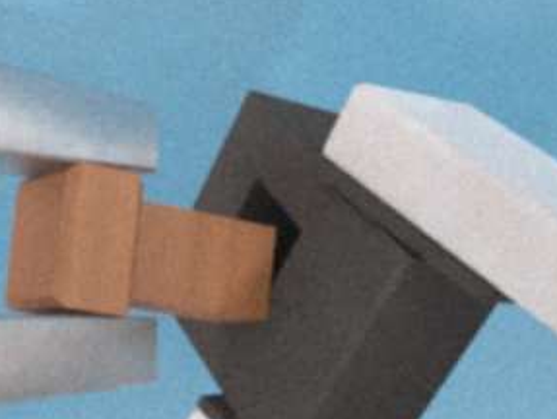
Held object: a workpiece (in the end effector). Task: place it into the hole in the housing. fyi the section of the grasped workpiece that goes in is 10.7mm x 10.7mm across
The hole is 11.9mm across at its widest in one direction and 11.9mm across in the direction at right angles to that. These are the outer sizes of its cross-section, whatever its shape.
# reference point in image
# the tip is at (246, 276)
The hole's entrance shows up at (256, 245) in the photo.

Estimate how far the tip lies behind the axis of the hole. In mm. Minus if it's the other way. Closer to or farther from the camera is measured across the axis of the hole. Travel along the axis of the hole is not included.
0.2
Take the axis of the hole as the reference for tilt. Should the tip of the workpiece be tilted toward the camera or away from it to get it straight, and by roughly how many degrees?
Away from the camera, 2°
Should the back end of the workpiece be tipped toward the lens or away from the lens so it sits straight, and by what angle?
Toward the lens, 2°
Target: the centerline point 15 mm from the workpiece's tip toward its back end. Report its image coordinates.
(137, 257)
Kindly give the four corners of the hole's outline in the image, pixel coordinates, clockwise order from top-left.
(256, 176), (302, 230), (256, 315), (215, 258)
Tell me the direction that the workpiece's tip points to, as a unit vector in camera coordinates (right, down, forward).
[0.86, 0.13, 0.49]
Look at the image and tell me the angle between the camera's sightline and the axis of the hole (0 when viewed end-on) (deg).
54
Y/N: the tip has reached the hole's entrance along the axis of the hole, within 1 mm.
Yes
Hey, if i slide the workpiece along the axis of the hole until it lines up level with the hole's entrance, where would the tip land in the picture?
(249, 277)
